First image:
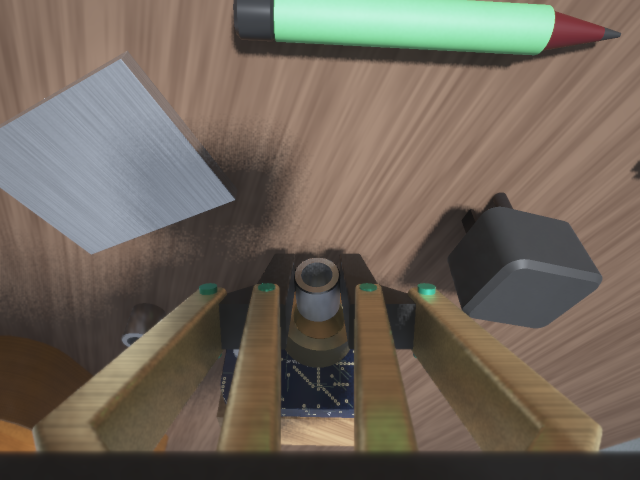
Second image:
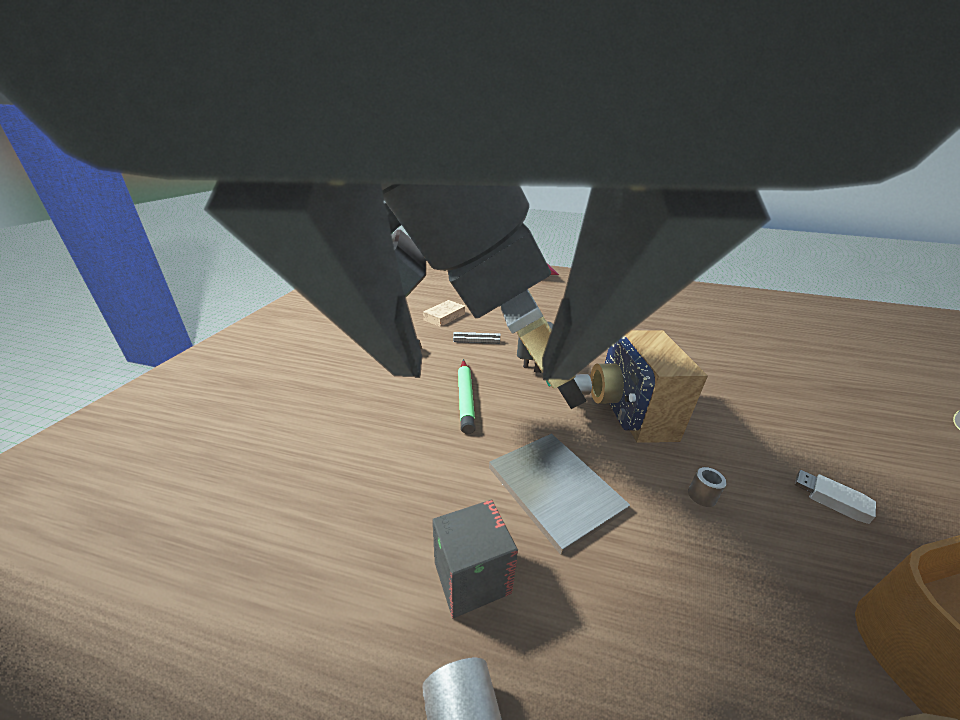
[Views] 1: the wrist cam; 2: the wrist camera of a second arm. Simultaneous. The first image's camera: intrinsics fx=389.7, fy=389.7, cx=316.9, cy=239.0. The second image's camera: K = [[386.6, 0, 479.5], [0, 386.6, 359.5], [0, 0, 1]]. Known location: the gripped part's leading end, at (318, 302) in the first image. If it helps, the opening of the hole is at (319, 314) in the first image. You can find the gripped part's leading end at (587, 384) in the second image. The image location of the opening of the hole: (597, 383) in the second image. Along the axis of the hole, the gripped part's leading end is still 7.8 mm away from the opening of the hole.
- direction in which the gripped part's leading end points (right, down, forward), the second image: [0.99, -0.06, 0.14]
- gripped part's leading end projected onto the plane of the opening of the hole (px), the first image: (317, 314)
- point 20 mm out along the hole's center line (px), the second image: (571, 383)
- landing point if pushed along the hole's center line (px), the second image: (597, 384)
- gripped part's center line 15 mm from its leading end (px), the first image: (317, 278)
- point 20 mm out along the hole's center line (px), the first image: (322, 284)
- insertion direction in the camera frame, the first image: [-0.06, 0.68, 0.73]
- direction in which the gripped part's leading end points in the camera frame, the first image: [0.03, 0.69, 0.73]
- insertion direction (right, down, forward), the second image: [1.00, 0.00, 0.07]

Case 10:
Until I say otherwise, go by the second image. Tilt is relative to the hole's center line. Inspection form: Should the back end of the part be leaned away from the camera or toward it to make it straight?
The back end should be leaned 4° away from the camera.

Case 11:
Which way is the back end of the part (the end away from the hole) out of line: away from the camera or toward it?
Toward it
